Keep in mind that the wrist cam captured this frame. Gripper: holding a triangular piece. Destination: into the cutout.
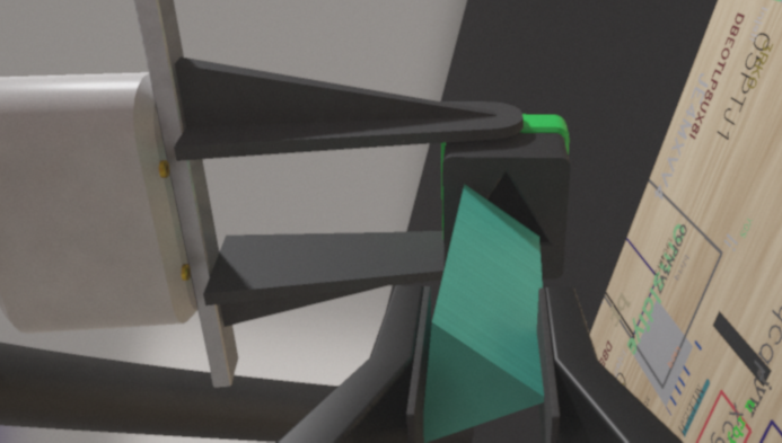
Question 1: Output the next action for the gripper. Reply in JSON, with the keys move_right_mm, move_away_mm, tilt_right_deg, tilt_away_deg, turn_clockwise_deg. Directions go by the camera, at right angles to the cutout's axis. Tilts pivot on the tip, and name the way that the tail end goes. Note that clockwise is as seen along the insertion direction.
{"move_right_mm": 5.3, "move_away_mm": -1.0, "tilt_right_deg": 2, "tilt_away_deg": 9, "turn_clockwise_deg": 25}
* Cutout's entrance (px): (504,220)
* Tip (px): (486,230)
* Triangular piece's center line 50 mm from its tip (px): (475,317)
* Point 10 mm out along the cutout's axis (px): (505,238)
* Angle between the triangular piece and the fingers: 9°
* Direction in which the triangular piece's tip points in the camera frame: [0.06, -0.30, 0.95]
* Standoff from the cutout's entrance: 4.0 mm
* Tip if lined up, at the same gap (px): (505,227)
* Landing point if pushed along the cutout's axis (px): (486,223)
